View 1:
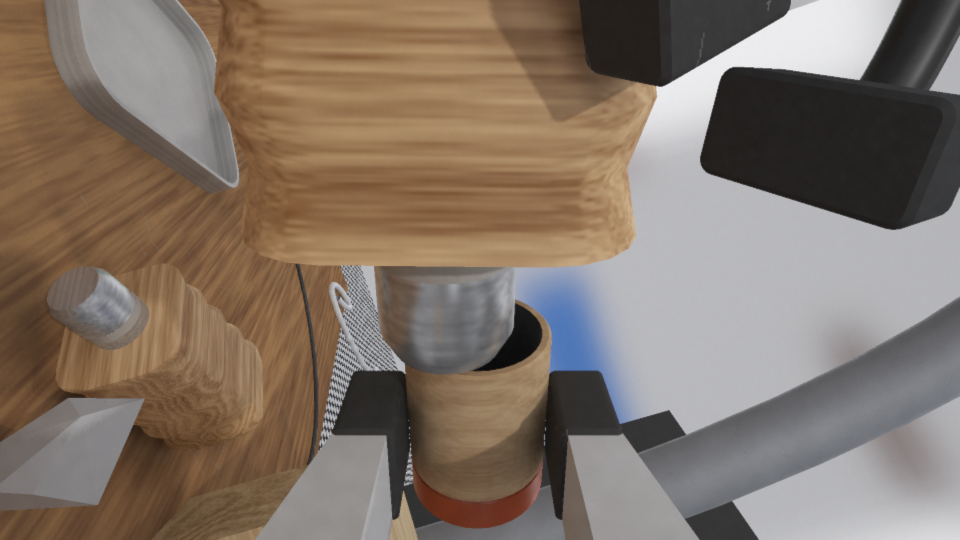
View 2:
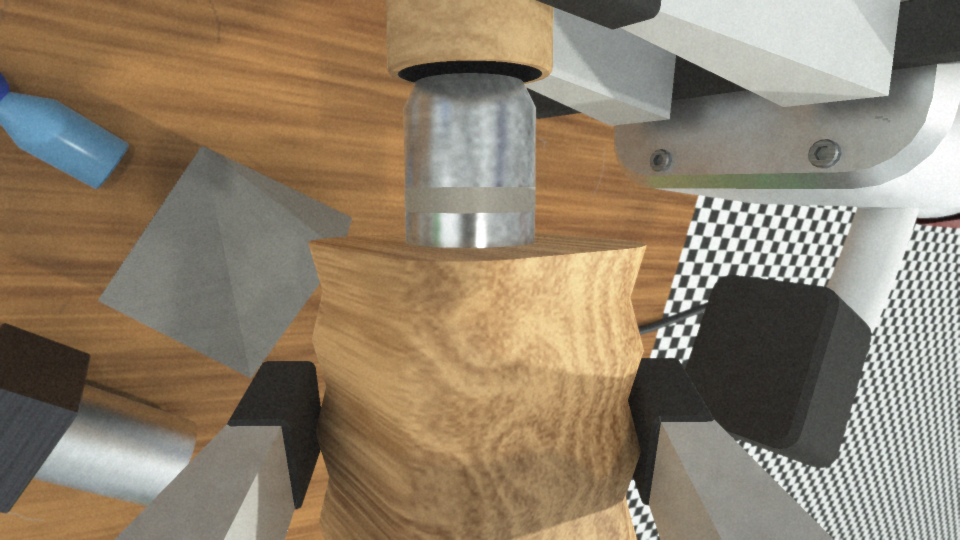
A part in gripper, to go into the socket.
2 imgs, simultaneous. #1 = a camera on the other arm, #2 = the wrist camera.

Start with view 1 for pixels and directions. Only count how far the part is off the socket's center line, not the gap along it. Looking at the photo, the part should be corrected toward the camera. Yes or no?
No
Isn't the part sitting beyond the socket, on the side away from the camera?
No
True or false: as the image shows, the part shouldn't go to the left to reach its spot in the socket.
True
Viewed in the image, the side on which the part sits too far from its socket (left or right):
Left
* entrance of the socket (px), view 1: [477, 329]
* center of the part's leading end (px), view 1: [447, 340]
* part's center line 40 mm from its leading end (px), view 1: [442, 41]
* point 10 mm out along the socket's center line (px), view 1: [477, 270]
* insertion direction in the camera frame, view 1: [0.00, 0.88, 0.47]
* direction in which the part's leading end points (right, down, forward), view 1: [-0.01, 0.89, 0.46]
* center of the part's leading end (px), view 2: [469, 84]
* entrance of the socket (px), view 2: [470, 75]
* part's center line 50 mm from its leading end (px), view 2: [471, 424]
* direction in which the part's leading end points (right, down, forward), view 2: [-0.01, -0.99, -0.11]
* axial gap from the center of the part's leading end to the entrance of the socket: 0.3 mm
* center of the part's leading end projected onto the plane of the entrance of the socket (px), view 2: [469, 82]
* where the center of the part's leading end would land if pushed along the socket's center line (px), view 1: [447, 341]
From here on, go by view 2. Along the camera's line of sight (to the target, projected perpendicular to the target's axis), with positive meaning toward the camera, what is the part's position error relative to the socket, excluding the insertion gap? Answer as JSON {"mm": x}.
{"mm": -5.2}
